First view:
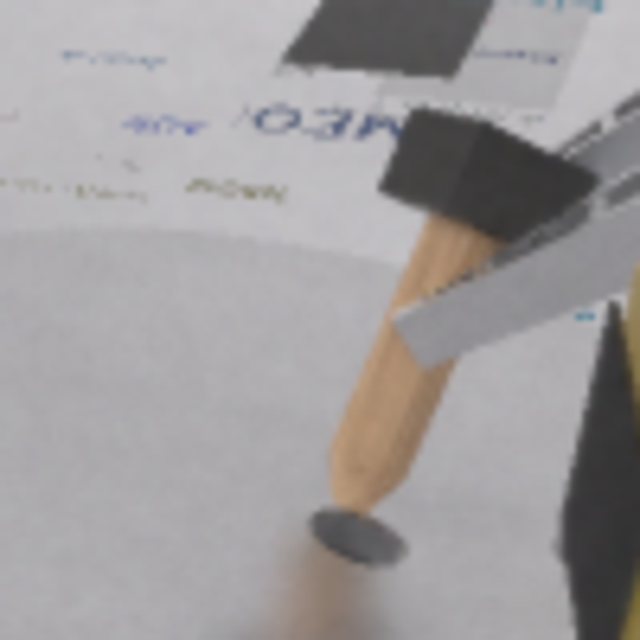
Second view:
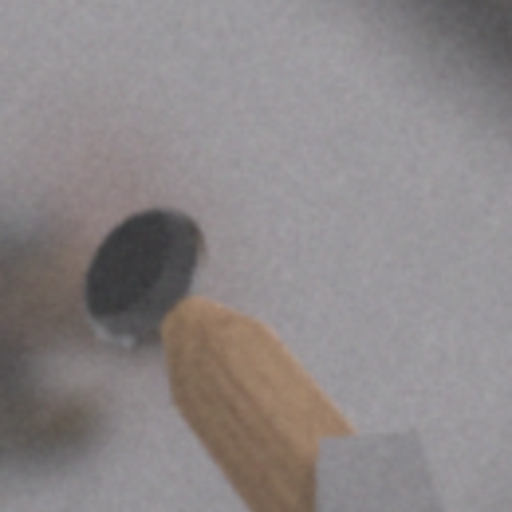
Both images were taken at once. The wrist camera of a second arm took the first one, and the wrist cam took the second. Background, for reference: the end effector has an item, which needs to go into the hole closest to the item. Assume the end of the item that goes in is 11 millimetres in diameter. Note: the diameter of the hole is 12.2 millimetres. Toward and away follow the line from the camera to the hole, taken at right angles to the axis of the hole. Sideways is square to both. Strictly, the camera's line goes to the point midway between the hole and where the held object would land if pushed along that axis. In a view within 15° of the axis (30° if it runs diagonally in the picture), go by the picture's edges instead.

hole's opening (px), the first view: [358, 537]
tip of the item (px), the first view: [348, 507]
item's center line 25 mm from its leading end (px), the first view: [424, 330]
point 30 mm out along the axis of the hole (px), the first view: [434, 332]
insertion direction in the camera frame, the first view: [-0.28, 0.84, 0.47]
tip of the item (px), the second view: [183, 316]
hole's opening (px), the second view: [147, 277]
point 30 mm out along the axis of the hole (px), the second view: [381, 435]
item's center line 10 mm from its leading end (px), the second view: [244, 394]
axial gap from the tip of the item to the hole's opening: 1 mm
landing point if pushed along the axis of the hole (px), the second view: [177, 311]
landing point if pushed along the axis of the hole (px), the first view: [346, 514]
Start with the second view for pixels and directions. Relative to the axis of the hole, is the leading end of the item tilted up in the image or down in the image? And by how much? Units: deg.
15 deg up
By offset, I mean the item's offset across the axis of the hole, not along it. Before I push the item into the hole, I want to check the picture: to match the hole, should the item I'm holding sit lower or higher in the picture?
higher
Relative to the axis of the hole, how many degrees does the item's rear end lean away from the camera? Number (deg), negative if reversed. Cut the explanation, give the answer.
+15
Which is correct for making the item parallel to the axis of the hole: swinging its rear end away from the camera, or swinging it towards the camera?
towards
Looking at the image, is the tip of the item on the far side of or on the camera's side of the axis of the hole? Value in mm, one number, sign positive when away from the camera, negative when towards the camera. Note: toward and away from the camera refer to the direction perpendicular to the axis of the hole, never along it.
+6
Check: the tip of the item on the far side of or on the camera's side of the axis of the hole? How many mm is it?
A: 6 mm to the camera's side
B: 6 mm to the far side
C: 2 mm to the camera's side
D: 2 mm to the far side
B
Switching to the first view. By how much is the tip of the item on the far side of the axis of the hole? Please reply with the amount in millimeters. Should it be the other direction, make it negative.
+5
